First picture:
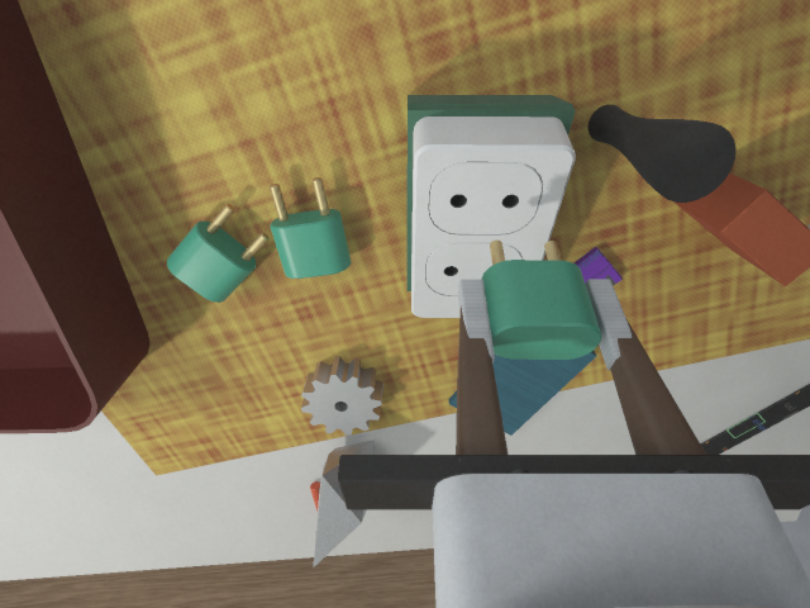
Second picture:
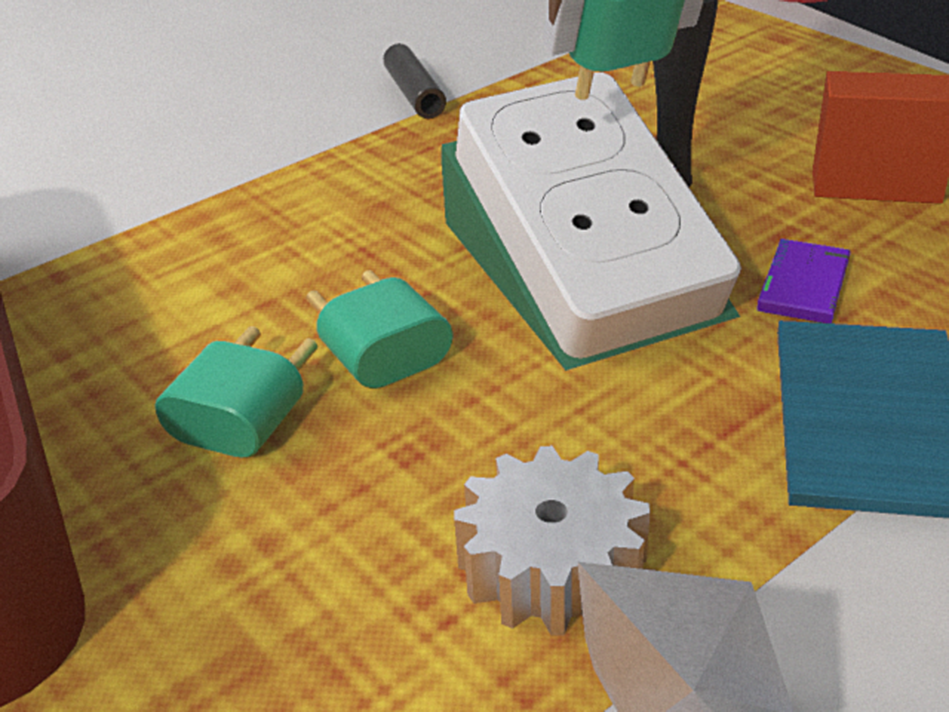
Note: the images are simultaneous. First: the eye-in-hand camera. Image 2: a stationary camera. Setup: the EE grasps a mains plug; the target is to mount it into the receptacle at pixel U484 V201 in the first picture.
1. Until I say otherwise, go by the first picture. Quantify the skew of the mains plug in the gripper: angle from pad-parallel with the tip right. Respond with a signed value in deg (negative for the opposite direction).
1

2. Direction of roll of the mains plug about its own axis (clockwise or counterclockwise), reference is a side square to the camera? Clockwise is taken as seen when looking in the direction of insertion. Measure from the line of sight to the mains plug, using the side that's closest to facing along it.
Clockwise

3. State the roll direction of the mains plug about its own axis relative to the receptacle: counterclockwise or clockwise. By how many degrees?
0 degrees

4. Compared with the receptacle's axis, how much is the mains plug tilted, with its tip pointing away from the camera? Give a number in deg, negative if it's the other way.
0

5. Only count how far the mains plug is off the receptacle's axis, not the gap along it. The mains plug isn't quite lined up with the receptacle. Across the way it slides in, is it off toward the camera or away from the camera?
away
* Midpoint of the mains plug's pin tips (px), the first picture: (523, 244)
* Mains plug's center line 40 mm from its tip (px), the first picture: (543, 337)
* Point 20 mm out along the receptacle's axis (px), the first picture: (490, 237)
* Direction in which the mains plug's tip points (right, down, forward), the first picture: [0.02, -0.76, 0.64]
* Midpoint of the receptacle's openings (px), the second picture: (558, 131)
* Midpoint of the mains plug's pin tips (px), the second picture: (609, 89)
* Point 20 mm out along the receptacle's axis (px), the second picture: (568, 82)
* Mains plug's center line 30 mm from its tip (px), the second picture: (628, 8)
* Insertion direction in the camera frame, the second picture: [-0.08, 0.57, 0.82]
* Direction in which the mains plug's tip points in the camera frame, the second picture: [-0.08, 0.57, 0.82]
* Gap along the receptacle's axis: 18 mm
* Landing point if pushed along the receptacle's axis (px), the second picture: (599, 132)
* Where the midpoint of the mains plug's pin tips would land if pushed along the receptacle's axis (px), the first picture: (515, 211)
